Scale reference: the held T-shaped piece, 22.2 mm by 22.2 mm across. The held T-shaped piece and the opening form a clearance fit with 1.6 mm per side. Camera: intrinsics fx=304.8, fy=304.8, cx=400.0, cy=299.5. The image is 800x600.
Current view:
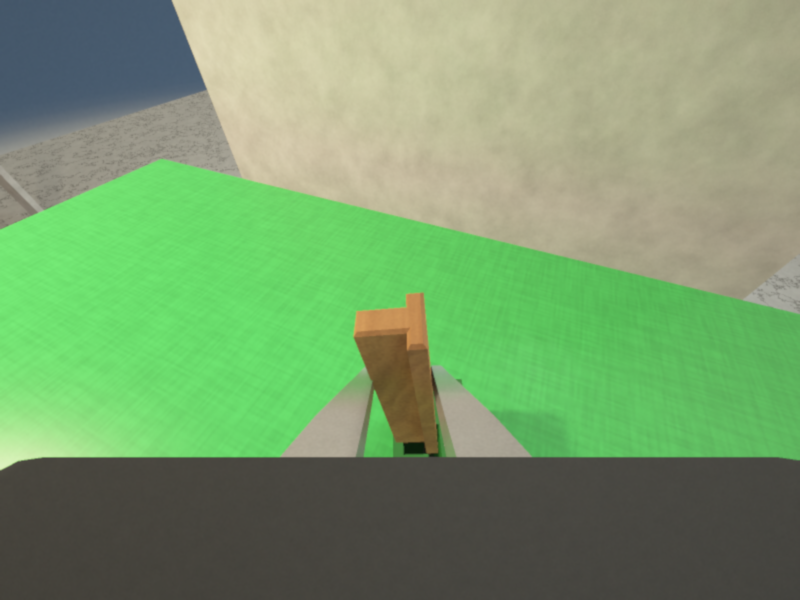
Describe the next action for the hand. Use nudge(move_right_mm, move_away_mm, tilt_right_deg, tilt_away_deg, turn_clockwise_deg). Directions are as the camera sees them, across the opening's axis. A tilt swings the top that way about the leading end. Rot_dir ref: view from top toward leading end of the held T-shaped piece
nudge(4.2, 8.6, 7, 1, -1)
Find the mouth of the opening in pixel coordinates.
(421, 443)
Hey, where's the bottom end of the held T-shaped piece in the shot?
(416, 432)
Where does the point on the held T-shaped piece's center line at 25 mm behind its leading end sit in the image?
(412, 415)
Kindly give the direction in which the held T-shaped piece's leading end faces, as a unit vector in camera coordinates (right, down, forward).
[0.12, 0.67, 0.73]
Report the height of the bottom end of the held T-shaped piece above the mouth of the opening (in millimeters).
43 mm
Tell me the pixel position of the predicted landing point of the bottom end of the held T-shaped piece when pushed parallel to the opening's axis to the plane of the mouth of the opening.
(413, 455)
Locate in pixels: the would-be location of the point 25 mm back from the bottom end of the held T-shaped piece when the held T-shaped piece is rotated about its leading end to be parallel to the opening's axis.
(418, 414)
